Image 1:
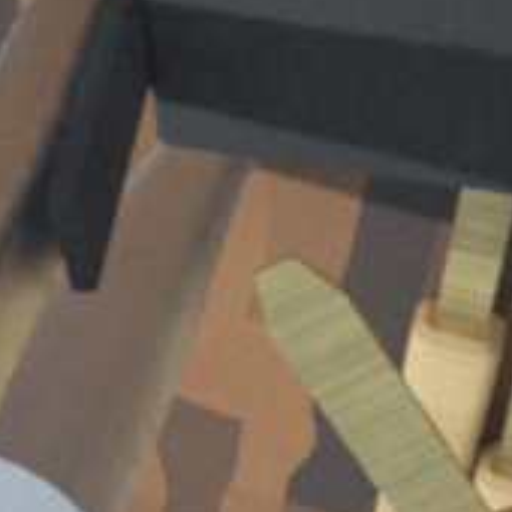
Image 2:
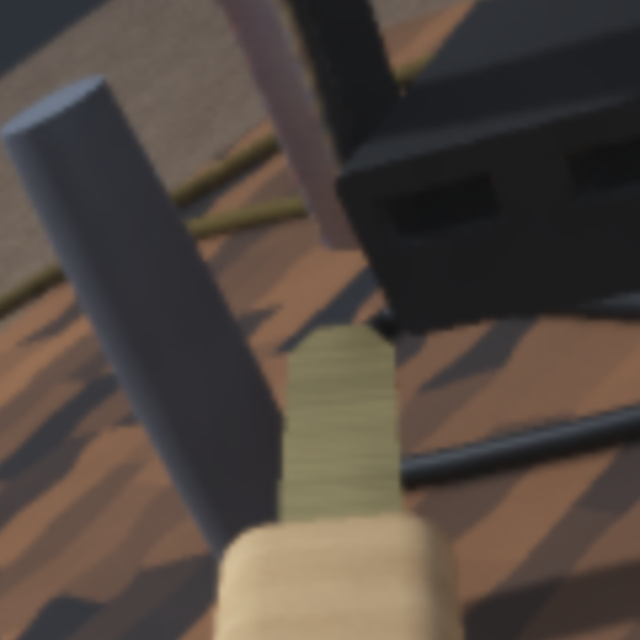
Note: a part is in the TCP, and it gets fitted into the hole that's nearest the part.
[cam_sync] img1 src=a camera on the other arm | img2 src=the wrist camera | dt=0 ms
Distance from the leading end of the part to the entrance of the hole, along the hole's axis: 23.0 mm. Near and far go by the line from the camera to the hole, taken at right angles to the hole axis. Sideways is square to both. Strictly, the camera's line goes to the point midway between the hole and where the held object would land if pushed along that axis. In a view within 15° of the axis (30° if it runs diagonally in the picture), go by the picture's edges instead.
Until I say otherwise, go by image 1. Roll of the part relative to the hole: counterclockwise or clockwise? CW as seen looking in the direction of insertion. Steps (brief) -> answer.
Across its leading end, its midline runs from [255, 272] to [292, 254]
Matched to the hole, that would run from [256, 267] to [291, 259]
So it's rolled about 19° clockwise
Answer: Clockwise
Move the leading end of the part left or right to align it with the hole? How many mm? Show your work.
Leading end at [274, 263], hole at [277, 116]
Gap along the axis ≈ 23.0 mm
Pushed straight in, it lands at [265, 118]
Its miss has a component of 12.3 px left
Scale that way ≈ 9.41 px/mm
Offset = 12.3 / 9.41 = 1.3 mm
Answer: Right, 1.3 mm
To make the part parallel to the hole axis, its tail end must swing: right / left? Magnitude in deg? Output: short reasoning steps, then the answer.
Leading end at [274, 263]
30 mm back along its center line: [387, 429]
If it were straight, that would be at [283, 416]
The difference has a component of 101.6 px right
At about 7.72 px/mm, that's 101.6 / 7.72 = 13.2 mm
Its tail end leans asin(13.2 / 30) = 26° that way, so its leading end points left
Answer: Left, 26°
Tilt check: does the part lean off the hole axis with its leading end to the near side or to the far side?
Far side
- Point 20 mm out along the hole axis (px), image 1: [284, 244]
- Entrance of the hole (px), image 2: [439, 211]
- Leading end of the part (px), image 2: [341, 329]
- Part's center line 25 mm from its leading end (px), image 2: [341, 427]
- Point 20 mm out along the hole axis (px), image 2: [364, 314]
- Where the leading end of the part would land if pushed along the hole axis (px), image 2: [428, 209]
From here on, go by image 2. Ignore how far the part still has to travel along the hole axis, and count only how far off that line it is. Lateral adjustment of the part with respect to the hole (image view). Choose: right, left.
Right
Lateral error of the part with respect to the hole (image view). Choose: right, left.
Left
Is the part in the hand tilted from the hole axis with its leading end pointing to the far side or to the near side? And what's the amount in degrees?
Far side, 26°
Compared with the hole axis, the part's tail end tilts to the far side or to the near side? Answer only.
Near side
